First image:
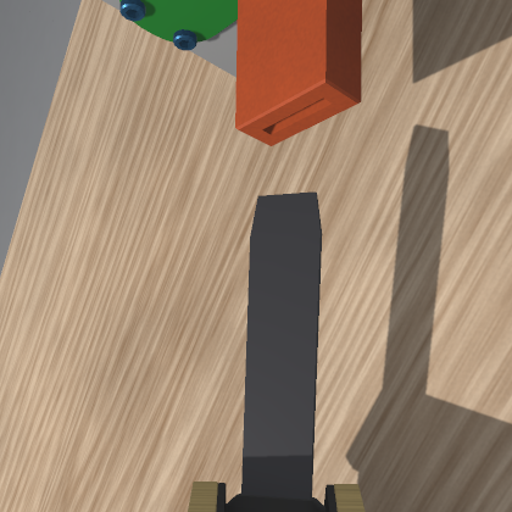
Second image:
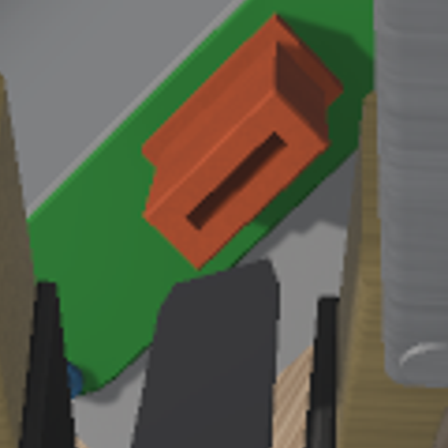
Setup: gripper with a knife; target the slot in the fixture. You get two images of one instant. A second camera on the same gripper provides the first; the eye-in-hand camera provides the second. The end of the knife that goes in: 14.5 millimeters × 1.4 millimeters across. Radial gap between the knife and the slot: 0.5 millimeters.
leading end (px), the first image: [287, 194]
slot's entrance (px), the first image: [295, 117]
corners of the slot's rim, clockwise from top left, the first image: [261, 130], [323, 97], [332, 103], [271, 134]
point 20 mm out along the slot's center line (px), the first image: [294, 221]
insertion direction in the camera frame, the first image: [0.02, -1.00, 0.07]
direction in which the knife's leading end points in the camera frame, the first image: [0.03, -1.00, -0.04]
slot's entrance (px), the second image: [236, 181]
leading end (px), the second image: [222, 273]
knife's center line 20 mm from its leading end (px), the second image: [213, 341]
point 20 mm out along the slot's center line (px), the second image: [232, 221]
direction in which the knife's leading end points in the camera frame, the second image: [0.01, -0.48, 0.88]
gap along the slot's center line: 11.1 mm
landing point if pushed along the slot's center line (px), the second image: [225, 249]
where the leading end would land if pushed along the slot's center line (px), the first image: [287, 140]

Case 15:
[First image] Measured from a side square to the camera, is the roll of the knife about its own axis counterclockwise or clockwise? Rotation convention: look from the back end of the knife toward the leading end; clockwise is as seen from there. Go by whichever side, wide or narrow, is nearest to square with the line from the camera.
counterclockwise

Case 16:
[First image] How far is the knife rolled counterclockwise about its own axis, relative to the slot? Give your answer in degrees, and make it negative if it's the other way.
-27

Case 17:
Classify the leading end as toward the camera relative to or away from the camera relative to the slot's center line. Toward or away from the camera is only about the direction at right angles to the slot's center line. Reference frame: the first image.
away

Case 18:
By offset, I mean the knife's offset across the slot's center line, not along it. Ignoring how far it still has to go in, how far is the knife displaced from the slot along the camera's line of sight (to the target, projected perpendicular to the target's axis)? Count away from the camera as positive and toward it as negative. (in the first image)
+8.5 mm

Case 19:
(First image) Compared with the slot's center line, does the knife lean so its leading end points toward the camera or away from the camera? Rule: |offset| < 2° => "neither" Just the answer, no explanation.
toward

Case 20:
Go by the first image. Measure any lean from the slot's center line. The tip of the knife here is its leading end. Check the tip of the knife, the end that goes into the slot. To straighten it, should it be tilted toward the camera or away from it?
Away from it
